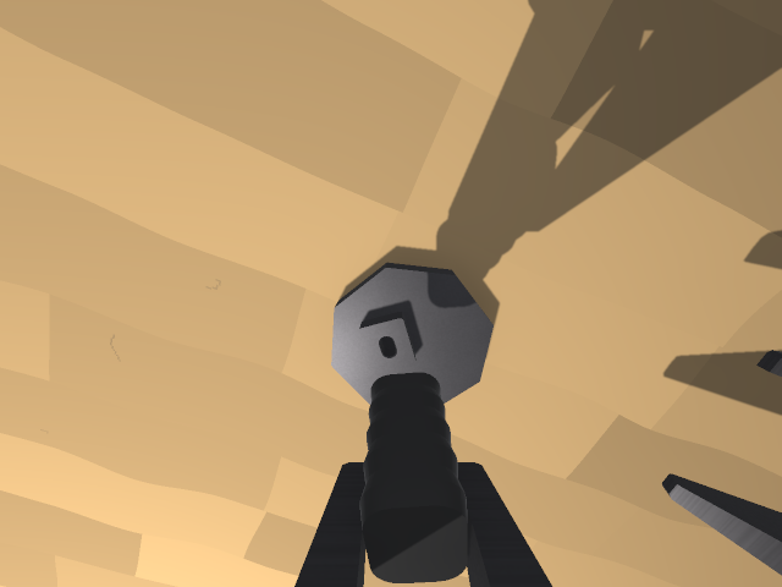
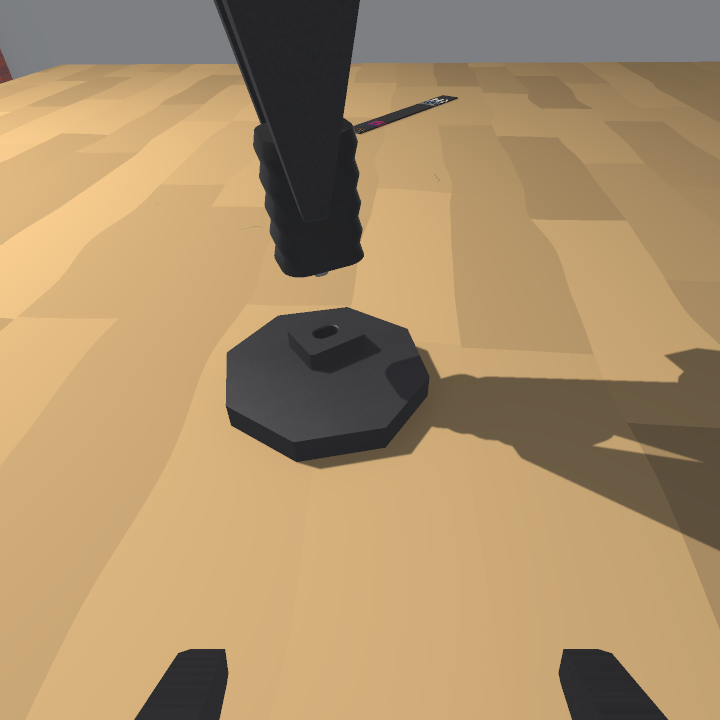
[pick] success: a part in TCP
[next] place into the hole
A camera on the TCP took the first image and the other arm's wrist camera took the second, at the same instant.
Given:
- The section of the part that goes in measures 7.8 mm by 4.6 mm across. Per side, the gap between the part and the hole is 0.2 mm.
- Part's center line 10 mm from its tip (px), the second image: [317, 240]
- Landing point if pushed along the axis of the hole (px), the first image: [404, 350]
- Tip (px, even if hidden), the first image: [405, 392]

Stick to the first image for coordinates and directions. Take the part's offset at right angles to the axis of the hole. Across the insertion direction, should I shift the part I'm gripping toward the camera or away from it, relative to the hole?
I should shift it toward the camera.

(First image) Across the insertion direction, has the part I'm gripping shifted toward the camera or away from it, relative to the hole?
It has shifted away from the camera.
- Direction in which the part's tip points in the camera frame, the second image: [0.06, 0.74, 0.67]
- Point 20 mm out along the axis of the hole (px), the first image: [385, 381]
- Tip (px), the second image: [321, 274]

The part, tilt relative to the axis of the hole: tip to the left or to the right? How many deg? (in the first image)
Left, 1°
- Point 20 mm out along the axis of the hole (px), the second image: [321, 273]
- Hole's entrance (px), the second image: [325, 331]
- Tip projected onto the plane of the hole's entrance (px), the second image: [326, 342]

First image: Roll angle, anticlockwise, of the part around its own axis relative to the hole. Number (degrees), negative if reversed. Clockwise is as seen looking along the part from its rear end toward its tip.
-11

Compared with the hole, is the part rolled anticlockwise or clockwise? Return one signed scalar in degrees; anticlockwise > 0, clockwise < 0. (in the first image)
-11
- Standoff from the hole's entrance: 23.1 mm
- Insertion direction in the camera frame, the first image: [0.02, -0.32, 0.95]
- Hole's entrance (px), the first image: [388, 347]
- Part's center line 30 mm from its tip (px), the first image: [413, 503]
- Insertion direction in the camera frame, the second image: [0.02, 0.77, 0.64]

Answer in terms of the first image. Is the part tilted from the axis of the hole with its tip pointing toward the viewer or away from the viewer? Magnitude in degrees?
Toward, 3°

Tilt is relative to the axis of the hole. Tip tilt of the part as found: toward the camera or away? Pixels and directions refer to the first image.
As found, the tip is tilted 3° toward the camera.

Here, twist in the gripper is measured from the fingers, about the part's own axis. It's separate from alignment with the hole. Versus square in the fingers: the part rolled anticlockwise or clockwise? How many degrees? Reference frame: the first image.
Anticlockwise, 5°

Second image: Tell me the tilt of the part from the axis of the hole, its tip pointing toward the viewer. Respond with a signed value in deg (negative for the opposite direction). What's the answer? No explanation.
-2
